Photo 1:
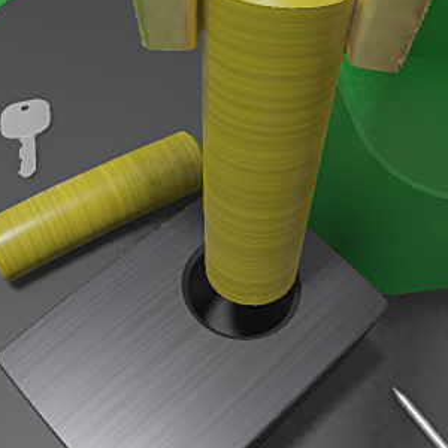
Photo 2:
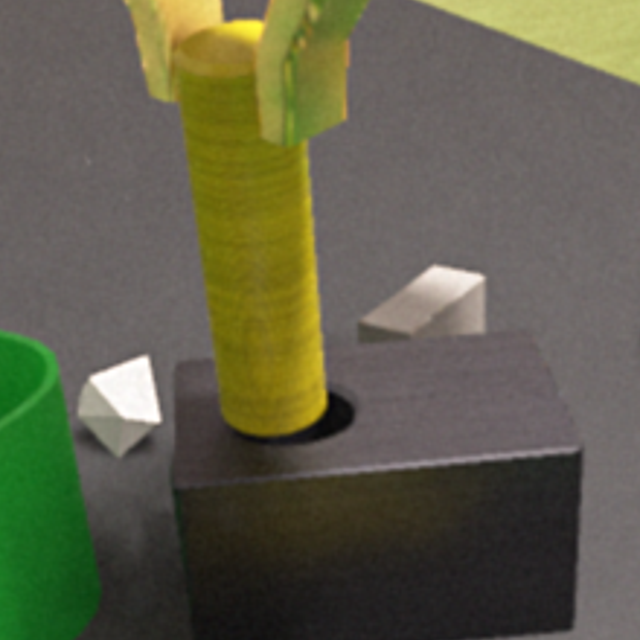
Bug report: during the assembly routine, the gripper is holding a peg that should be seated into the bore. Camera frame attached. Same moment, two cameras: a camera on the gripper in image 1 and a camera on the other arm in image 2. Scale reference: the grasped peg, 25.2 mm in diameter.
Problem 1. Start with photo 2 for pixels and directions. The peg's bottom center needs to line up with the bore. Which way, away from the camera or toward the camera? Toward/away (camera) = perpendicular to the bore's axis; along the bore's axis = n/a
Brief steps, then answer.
Photo 2: bottom at (274, 409), bore at (292, 410)
Photo 1: bottom at (251, 269), bore at (242, 284)
Let g be the gap along the axis, d the offset away from photo 2's camera, and s the offset to the right in photo 2
s ≈ -4.4 mm
In photo 2 it looks 0.7 mm out along the axis: 0.88 g + 0.48 d = 0.7
In photo 1 it looks 1.5 mm across the axis (right is positive): 0.83 d - 0.56 s = 1.5
Solving: g = 1.4 mm, d = -1.2 mm
Answer: away

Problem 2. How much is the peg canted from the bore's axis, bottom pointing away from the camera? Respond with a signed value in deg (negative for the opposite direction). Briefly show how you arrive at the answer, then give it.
If it were straight, the peg would be seen about 61° from end-on
It's seen about 55° from end-on
Its back end leans 61 - 55 = 6° toward the camera, so its bottom points away from the camera
Answer: 6

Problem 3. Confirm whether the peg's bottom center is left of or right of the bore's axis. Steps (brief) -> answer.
Bottom at (274, 409), bore at (292, 410)
Gap along the axis ≈ 1.4 mm
Pushed straight in, it lands at (274, 414)
Its miss has a component of 18.3 px left
Scale that way ≈ 4.15 px/mm
Offset = 18.3 / 4.15 = 4.4 mm
Answer: left

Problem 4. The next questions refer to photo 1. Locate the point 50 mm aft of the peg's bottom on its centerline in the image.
(263, 134)

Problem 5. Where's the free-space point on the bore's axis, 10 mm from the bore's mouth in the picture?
(246, 266)

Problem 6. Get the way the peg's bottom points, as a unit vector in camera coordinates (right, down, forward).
[-0.09, 0.45, 0.89]

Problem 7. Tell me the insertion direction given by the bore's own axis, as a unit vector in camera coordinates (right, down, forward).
[-0.17, 0.36, 0.92]

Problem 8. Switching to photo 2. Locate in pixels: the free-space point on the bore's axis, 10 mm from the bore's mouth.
(289, 373)

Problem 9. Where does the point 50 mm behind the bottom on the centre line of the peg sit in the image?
(254, 221)

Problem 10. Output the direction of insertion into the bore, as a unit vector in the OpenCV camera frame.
[0.06, 0.83, 0.56]

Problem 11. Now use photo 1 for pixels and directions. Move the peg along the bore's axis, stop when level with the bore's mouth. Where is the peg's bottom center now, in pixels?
(250, 272)
